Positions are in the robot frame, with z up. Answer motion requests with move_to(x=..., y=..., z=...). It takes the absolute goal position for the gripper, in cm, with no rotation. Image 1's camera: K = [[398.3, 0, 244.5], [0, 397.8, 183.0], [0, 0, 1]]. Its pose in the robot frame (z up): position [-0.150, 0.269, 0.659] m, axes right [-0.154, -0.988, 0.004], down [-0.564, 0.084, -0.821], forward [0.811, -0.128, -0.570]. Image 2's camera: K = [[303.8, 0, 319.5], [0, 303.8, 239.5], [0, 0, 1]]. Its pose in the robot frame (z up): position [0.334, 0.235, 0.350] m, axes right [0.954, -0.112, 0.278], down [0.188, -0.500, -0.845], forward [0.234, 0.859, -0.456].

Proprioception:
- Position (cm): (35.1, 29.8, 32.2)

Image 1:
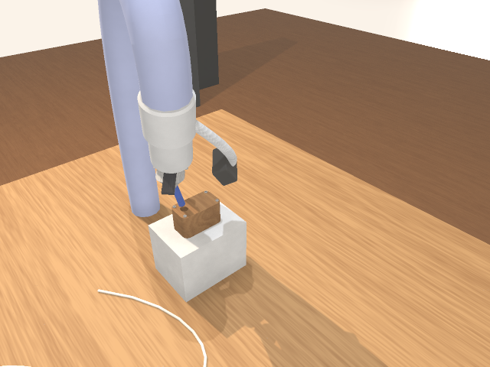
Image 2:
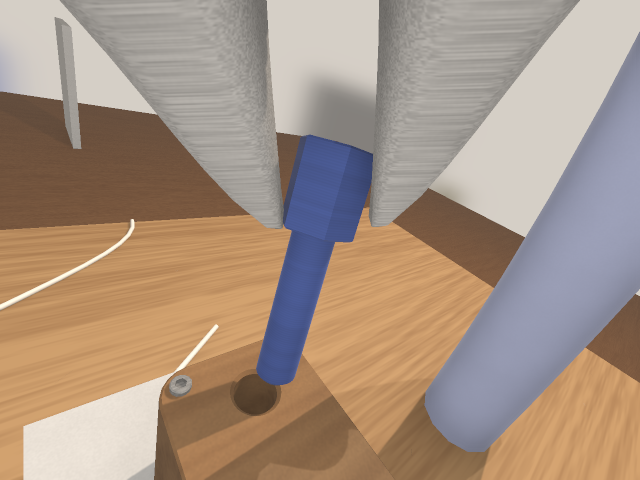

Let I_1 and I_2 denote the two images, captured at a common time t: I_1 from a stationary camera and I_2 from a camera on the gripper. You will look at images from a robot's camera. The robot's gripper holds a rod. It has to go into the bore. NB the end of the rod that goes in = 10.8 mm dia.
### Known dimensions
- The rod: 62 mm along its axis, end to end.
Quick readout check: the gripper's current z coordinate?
32.2 cm
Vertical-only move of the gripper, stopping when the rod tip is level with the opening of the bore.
move_to(x=35.1, y=29.8, z=31.8)
